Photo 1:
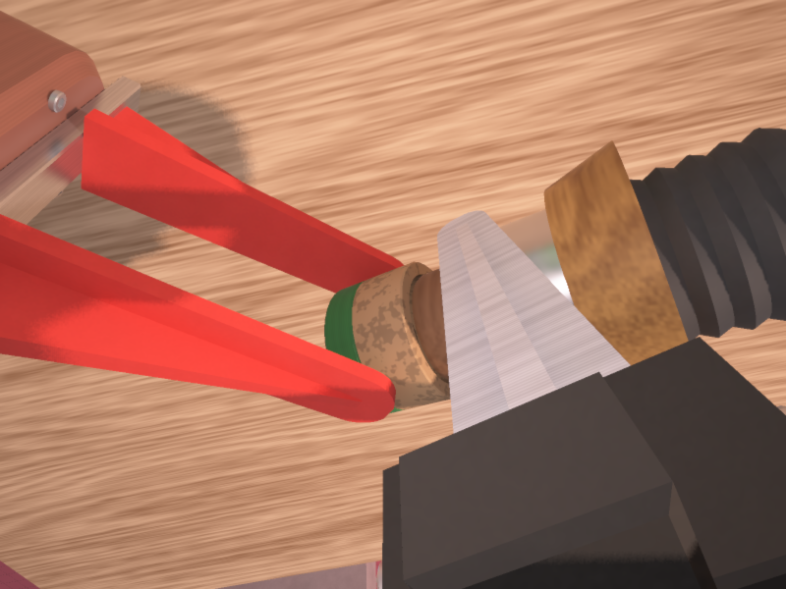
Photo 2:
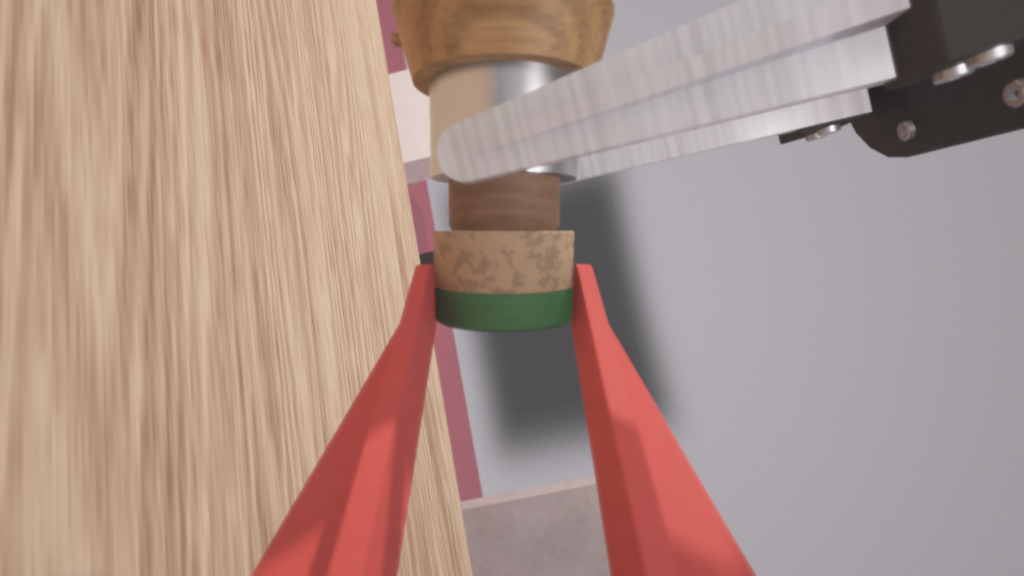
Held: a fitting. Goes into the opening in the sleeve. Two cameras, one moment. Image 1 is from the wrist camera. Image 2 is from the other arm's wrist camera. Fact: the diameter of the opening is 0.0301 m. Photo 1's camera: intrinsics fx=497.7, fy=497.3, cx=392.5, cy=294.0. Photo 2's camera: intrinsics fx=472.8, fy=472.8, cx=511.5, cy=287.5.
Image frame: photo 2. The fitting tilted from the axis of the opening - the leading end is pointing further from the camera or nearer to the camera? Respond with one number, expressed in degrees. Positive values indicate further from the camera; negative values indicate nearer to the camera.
0
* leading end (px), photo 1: [438, 328]
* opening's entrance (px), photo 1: [437, 327]
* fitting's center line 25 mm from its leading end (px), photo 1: [529, 299]
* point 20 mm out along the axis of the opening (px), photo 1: [509, 305]
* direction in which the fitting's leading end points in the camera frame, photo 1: [-0.85, 0.30, 0.44]
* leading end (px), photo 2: [504, 230]
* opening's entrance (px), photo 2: [503, 231]
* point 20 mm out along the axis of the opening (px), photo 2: [503, 155]
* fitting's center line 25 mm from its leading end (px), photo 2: [504, 135]
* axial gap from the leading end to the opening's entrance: 0.2 mm
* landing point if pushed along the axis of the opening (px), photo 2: [504, 231]
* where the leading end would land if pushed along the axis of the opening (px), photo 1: [438, 328]
